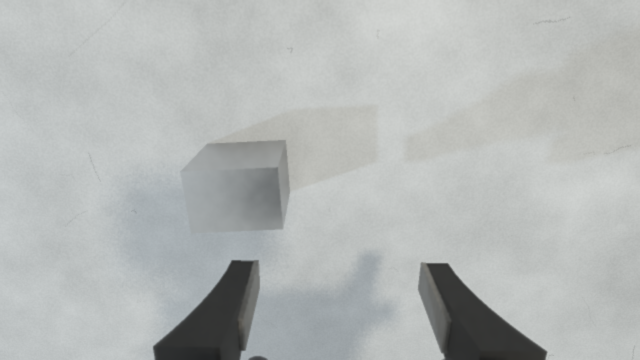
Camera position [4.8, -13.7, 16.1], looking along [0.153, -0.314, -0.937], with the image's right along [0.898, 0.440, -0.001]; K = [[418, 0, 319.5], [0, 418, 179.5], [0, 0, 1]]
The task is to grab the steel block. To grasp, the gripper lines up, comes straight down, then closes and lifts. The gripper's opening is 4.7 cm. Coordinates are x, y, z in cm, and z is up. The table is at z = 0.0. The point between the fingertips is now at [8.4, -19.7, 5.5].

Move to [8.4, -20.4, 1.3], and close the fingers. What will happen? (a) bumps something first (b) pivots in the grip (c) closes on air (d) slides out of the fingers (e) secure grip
c
